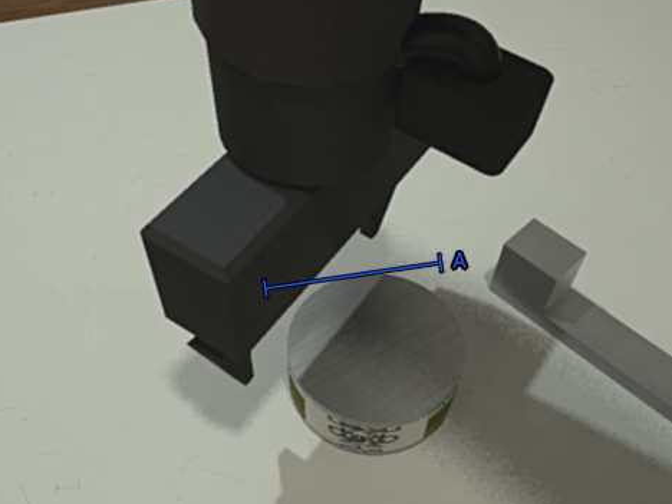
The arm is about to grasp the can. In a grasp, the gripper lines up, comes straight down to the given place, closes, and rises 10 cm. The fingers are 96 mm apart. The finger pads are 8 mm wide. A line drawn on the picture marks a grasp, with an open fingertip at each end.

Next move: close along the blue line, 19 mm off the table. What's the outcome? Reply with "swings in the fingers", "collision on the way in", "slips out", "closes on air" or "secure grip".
closes on air
